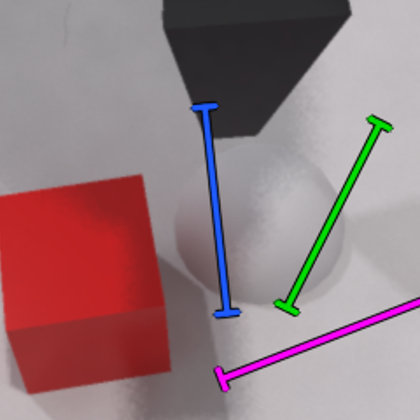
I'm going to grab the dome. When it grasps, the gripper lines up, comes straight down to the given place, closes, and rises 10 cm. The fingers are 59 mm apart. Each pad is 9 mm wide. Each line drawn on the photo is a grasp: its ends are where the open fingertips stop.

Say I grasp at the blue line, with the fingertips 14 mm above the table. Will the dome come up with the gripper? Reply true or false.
false
